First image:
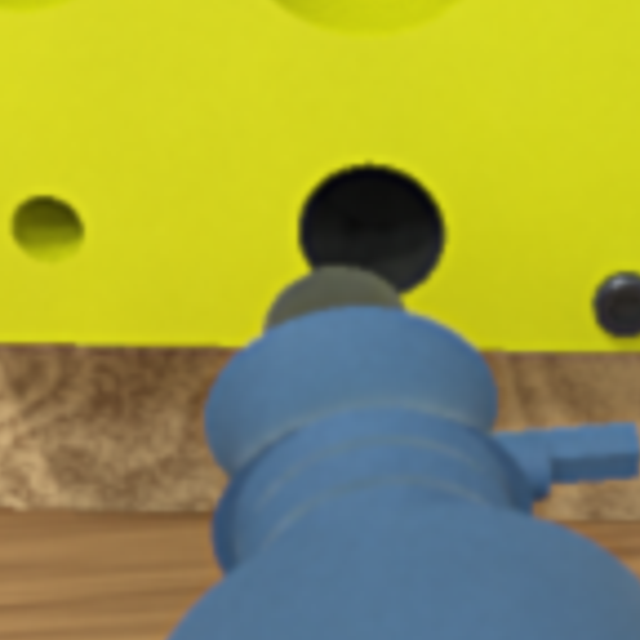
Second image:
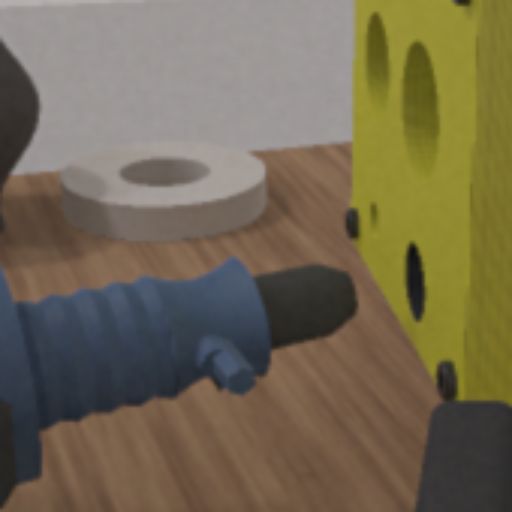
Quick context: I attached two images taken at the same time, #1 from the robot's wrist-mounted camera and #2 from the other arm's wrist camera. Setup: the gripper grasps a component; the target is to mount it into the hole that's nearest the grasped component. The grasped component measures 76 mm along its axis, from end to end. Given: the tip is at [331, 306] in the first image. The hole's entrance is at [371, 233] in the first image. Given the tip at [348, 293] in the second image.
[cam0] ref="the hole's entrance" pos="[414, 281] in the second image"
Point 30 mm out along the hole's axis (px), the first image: [343, 393]
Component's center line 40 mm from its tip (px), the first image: [388, 597]
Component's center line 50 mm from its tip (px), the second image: [34, 364]
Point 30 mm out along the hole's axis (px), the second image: [231, 298]
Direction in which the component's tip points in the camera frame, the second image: [0.86, -0.17, 0.49]
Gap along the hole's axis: 10.6 mm
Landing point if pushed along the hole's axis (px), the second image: [410, 287]
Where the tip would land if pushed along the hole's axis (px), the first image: [341, 256]
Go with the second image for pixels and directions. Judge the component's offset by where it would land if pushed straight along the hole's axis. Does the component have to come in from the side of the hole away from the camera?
Yes
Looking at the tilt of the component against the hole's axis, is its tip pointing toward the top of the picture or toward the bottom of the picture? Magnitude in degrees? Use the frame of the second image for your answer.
Up, 7°
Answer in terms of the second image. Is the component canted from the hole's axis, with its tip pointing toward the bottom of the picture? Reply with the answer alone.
No
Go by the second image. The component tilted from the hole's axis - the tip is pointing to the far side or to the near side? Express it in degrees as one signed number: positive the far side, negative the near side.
8
